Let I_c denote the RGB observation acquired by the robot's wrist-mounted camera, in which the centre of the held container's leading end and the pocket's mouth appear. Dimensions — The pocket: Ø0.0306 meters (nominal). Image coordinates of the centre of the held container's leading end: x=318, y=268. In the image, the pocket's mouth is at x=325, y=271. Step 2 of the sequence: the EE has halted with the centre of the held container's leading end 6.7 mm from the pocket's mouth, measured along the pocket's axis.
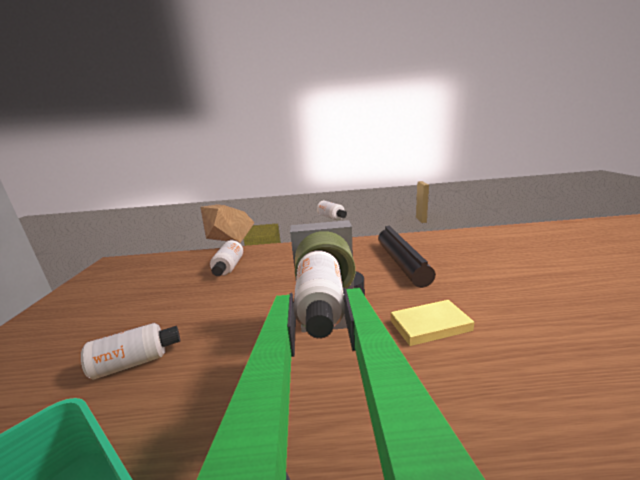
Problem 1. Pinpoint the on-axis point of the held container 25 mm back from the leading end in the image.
x=318, y=289

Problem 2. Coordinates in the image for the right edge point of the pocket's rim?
x=348, y=268

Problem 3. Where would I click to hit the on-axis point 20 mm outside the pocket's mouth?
x=327, y=287

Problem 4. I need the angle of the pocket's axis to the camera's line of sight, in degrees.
27.9

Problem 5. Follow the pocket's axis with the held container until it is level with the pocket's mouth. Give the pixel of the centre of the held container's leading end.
x=317, y=264

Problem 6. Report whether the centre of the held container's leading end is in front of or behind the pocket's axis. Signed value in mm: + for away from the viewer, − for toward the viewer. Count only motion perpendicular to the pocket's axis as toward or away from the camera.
-6

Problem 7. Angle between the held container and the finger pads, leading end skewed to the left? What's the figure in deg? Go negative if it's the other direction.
-2.1

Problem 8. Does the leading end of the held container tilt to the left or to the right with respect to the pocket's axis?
Right
